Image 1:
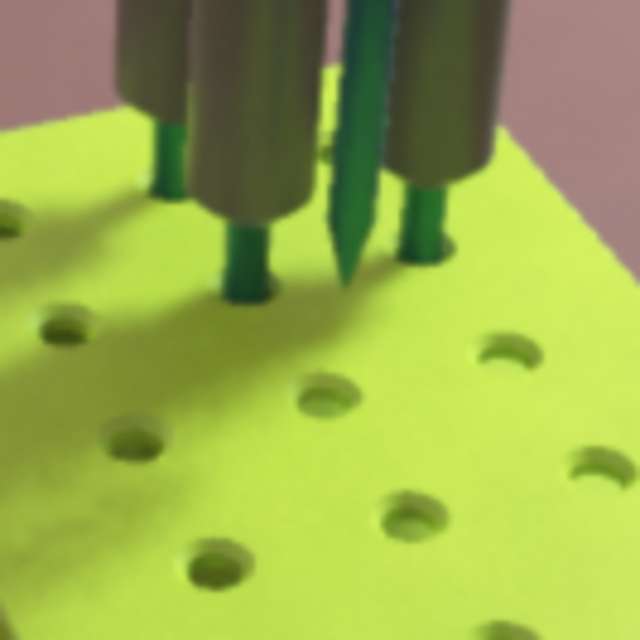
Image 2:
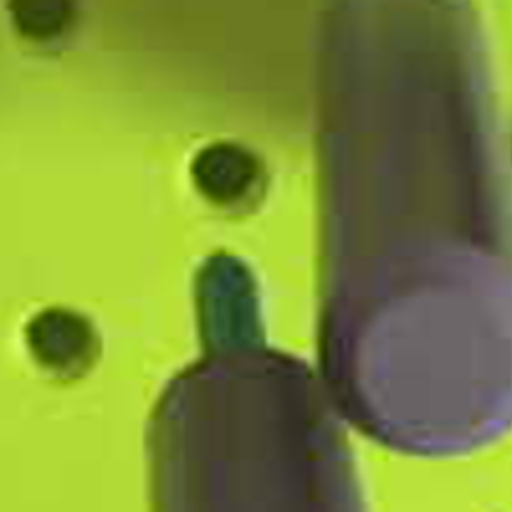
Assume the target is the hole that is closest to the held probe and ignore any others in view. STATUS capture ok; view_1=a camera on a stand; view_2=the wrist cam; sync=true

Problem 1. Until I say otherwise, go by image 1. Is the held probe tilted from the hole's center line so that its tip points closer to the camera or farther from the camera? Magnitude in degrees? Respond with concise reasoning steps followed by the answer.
Tip at [344, 287]
20 mm back along its center line: [364, 73]
If it were straight, that would be at [361, 83]
The difference has a component of 10.5 px farther from the camera
At about 6.5 px/mm, that's 10.5 / 6.5 = 1.6 mm
Its back end leans asin(1.6 / 20) = 5° that way, so its tip points closer to the camera
Answer: closer, 5 deg
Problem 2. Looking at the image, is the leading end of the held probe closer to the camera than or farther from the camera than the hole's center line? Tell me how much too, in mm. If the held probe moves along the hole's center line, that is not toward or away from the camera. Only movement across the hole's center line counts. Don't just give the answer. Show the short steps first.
Image 1: tip at [344, 287], hole at [323, 395]
Image 2: tip at [219, 252], hole at [222, 178]
Let g be the gap along the axis, d the offset away from image 1's camera, and s the offset to the right in image 1
s ≈ 1.0 mm
In image 1 it looks 9.3 mm out along the axis: 0.8 g + 0.6 d = 9.3
In image 2 it looks 0.2 mm across the axis (right is positive): 0.91 d + 0.41 s = 0.2
Solving: g = 11.8 mm, d = -0.2 mm
Answer: closer, 0.2 mm
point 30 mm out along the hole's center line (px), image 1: [347, 99]
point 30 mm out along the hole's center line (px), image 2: [209, 342]
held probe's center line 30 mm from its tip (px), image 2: [245, 430]
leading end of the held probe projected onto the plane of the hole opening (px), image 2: [223, 192]
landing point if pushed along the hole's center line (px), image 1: [335, 398]
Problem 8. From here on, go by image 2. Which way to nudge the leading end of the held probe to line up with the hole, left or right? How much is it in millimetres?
left, 0.2 mm
